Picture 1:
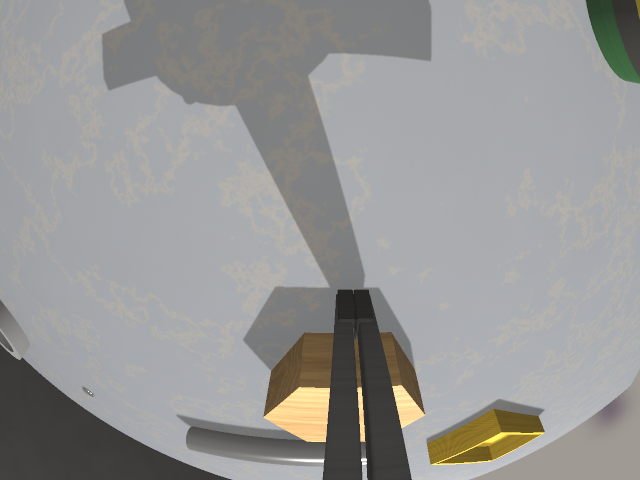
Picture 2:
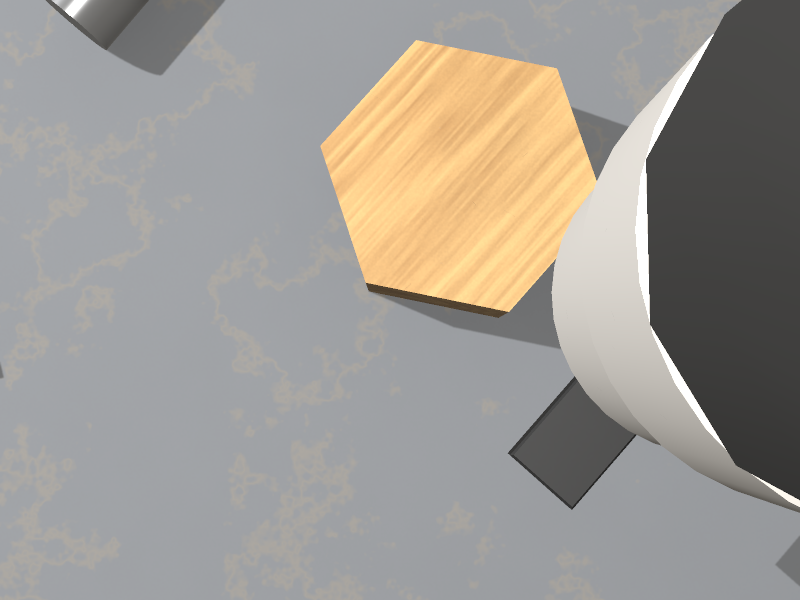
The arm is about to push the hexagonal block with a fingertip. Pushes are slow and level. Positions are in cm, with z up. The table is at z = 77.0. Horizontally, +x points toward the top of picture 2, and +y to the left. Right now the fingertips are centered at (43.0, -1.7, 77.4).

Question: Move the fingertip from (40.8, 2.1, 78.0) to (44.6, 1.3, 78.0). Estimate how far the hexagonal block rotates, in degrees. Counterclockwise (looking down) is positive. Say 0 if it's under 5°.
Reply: 15
